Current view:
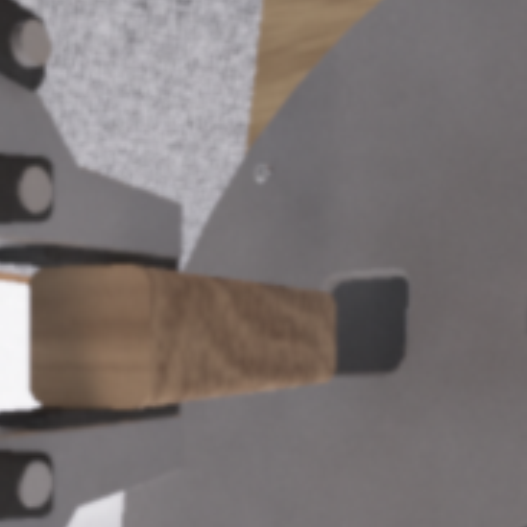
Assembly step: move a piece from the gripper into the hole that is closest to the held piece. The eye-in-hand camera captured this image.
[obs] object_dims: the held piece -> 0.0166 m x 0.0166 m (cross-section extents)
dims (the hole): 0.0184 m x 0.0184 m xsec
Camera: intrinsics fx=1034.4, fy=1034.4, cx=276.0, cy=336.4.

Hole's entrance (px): (361, 322)
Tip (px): (291, 336)
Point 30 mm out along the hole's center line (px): (267, 281)
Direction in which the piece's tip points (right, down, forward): [0.36, 0.00, 0.93]
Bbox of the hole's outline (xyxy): [315, 271, 408, 371]
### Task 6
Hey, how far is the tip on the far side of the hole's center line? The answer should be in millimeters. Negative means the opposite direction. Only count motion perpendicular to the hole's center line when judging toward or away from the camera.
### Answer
5.4
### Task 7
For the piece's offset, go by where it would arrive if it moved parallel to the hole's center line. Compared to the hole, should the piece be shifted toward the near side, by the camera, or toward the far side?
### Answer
Toward the near side, 5.4 mm.
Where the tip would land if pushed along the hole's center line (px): (324, 349)
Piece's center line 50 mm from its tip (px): (165, 336)
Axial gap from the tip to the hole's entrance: 11.2 mm
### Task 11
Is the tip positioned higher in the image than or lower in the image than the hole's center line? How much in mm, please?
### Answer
Lower, 7.3 mm
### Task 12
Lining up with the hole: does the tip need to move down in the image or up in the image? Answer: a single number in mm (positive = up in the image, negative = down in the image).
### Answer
7.3
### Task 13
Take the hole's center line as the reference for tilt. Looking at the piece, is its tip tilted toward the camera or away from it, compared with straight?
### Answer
away
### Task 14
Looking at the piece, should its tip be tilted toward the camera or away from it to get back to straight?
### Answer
toward
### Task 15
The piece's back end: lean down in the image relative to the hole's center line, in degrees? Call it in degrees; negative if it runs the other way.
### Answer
6.3
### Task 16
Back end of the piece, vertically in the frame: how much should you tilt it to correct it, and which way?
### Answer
6.3°, up
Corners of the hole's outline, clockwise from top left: (324, 277), (408, 271), (400, 370), (315, 371)
